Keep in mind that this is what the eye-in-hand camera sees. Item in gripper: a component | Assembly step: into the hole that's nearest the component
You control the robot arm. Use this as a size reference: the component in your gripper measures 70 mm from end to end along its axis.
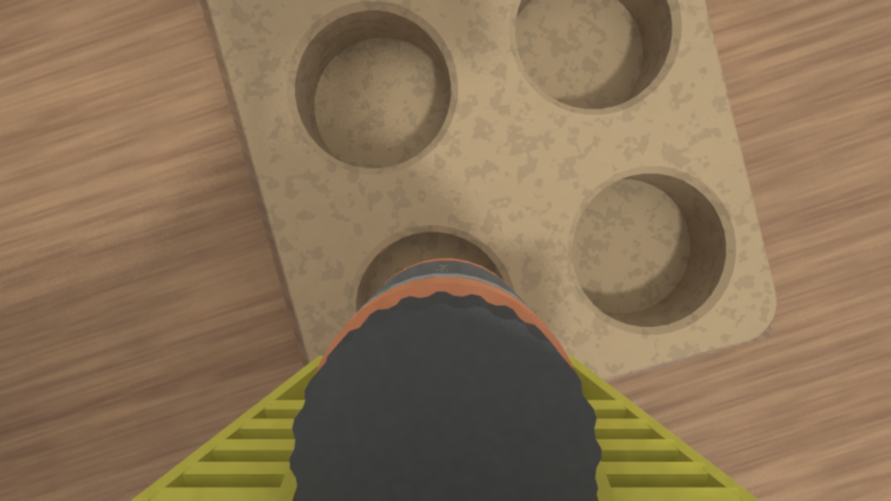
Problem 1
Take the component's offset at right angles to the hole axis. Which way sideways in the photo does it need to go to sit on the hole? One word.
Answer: left

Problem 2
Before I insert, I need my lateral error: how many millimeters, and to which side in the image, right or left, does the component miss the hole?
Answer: 3.9 mm, right

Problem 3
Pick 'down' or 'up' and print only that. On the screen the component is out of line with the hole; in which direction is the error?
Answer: down
